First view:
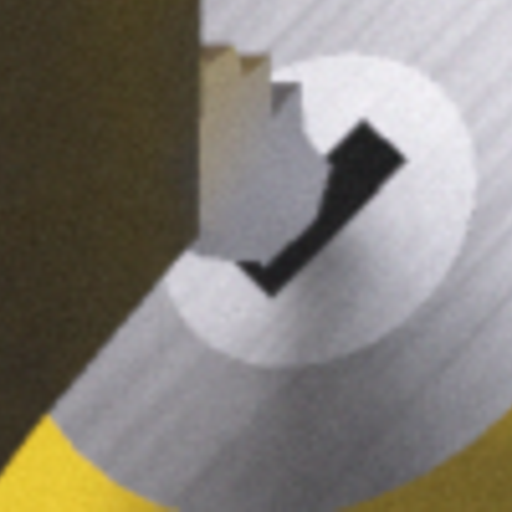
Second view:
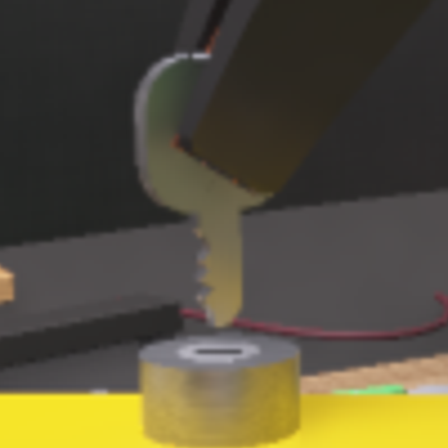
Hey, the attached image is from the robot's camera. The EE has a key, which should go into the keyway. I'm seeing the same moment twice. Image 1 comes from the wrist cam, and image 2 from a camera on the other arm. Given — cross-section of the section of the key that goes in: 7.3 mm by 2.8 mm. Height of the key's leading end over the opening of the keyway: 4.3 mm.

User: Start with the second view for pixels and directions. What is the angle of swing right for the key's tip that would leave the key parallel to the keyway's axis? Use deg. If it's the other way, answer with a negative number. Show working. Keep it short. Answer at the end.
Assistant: Tip at x=218, y=324
20 mm back along its center line: x=215, y=200
If it were straight, that would be at x=213, y=199
The difference has a component of 1.2 px right
At about 6.41 px/mm, that's 1.2 / 6.41 = 0.2 mm
Its tail end leans asin(0.2 / 20) = 1° that way, so its tip points left
Final answer: 1
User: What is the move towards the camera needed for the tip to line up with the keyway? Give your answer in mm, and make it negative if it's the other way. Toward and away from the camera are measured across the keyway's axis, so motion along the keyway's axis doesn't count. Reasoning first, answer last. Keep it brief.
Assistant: The second view: tip at x=218, y=324, keyway at x=219, y=351
The first view: tip at x=290, y=190, keyway at x=318, y=207
Let g be the gap along the axis, d the offset away from the second view's camera, and s the offset to the right in the second view
s ≈ 0.0 mm
In the second view it looks 4.3 mm out along the axis: 0.98 g + 0.22 d = 4.3
In the first view it looks 1.4 mm out along the axis: 0.44 g - 0.9 d + 0.01 s = 1.4
Solving: g = 4.3 mm, d = 0.5 mm
Final answer: 0.5
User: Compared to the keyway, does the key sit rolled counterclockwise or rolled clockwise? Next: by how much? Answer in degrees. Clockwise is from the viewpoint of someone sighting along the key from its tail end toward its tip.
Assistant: counterclockwise, 34°
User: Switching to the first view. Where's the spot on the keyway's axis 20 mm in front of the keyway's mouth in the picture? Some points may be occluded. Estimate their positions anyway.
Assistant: x=124, y=76
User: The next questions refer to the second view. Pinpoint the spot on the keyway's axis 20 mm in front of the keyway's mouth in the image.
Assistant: x=214, y=226
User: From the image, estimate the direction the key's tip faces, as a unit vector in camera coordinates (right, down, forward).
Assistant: [0.04, 0.94, 0.34]
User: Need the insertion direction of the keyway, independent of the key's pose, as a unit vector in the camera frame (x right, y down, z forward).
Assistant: [0.05, 0.95, 0.30]
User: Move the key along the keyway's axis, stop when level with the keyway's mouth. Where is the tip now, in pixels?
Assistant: x=219, y=350
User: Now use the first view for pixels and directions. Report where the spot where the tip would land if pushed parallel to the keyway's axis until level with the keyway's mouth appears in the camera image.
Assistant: x=327, y=215
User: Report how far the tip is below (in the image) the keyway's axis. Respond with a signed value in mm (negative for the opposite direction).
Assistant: 0.3
